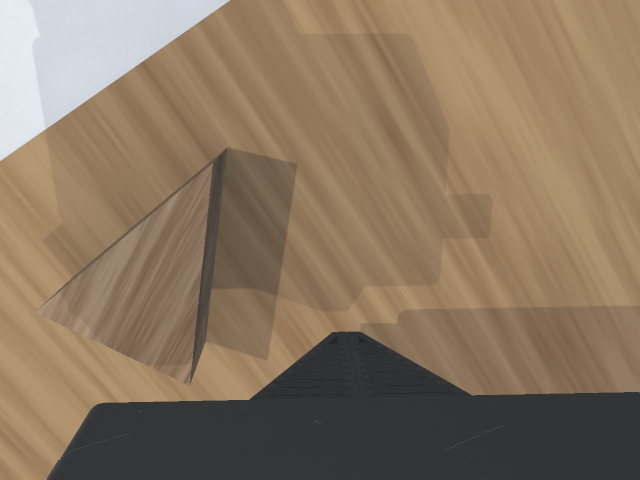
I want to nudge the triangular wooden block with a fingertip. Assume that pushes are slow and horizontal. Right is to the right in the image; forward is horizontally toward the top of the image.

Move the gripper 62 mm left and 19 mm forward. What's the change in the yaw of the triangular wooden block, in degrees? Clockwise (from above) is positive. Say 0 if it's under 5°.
40

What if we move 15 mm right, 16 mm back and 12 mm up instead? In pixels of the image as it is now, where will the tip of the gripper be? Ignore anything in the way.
(400, 406)

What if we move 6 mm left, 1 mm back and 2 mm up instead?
(325, 346)
